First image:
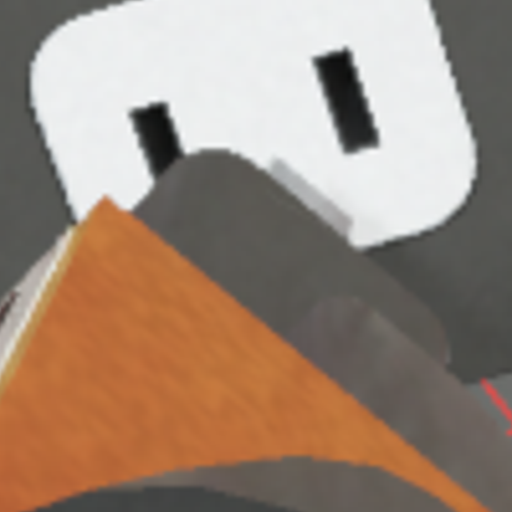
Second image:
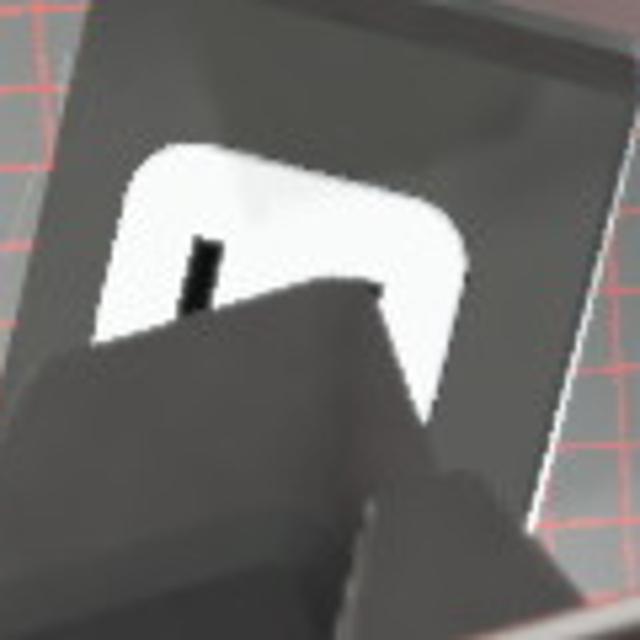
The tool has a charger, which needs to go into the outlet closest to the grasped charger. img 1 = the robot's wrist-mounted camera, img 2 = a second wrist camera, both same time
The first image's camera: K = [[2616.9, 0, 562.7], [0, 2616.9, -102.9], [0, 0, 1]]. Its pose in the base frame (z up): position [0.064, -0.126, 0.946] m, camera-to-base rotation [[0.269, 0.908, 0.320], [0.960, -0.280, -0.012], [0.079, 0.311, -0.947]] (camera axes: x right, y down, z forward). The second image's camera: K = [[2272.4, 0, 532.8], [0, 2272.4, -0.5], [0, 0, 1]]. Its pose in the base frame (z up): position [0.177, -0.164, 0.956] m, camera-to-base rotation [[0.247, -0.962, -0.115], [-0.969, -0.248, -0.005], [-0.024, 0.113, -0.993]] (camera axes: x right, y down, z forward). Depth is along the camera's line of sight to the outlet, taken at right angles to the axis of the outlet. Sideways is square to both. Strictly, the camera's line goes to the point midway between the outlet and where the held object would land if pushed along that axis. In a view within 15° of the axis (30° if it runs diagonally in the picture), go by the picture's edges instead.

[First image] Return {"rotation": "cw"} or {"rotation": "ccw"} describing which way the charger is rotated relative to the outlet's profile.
{"rotation": "ccw"}

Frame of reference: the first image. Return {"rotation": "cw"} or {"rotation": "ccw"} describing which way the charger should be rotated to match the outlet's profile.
{"rotation": "cw"}

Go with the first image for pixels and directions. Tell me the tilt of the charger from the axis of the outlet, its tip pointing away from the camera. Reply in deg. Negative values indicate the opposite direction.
+5

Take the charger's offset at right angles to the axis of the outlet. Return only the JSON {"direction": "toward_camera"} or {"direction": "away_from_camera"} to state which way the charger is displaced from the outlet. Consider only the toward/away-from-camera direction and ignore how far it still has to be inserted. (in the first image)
{"direction": "away_from_camera"}

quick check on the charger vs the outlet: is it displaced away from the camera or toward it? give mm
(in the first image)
away from the camera, 2.1 mm

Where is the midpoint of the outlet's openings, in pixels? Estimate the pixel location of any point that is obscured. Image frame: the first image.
(255, 128)

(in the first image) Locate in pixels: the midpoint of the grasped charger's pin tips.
(239, 266)

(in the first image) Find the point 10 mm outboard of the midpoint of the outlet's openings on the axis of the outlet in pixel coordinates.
(250, 190)

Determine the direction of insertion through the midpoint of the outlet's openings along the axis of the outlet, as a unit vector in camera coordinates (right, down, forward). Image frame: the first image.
[-0.08, -0.31, 0.95]

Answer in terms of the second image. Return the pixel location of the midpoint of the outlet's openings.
(278, 304)

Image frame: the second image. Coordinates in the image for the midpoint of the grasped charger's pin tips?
(267, 341)

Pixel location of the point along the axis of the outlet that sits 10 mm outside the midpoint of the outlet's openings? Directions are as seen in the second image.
(260, 338)

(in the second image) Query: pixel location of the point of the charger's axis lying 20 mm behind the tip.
(230, 462)

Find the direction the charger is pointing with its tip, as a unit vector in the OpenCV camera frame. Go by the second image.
[0.00, -0.23, 0.97]

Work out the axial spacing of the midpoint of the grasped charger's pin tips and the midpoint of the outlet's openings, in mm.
16.6

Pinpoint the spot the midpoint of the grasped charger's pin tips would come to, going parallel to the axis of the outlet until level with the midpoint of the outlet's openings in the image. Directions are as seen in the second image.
(297, 285)

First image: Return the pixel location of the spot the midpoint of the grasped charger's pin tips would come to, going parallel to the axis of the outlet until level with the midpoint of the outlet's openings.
(248, 156)

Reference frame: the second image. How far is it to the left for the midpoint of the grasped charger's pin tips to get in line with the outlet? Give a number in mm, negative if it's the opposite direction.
+0.6

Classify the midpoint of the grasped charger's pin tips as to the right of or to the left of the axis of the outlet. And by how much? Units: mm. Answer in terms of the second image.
0.6 mm right
